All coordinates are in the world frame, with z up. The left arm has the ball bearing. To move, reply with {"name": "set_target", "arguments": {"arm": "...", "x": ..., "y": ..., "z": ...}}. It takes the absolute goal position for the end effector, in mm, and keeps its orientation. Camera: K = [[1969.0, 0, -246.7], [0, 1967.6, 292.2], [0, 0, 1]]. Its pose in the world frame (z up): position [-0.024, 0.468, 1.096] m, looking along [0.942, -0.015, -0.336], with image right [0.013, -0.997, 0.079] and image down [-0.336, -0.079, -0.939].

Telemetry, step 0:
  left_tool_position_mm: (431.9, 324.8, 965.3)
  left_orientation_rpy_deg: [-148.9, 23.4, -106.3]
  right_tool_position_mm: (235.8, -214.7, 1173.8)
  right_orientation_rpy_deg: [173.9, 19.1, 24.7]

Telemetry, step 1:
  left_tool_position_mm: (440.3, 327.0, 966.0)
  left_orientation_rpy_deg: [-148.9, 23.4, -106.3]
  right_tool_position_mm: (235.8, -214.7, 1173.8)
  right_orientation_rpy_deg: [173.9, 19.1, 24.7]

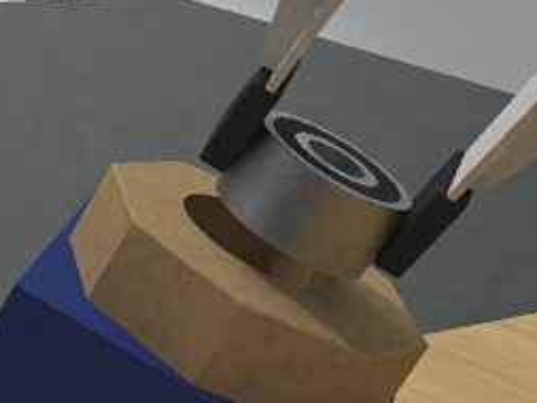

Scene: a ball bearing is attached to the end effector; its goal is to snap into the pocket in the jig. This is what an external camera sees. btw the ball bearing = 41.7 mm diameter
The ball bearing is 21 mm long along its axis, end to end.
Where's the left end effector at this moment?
(440.3, 327.0, 966.0)
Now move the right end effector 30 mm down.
{"name": "set_target", "arguments": {"arm": "right", "x": 235.8, "y": -214.7, "z": 1143.8}}
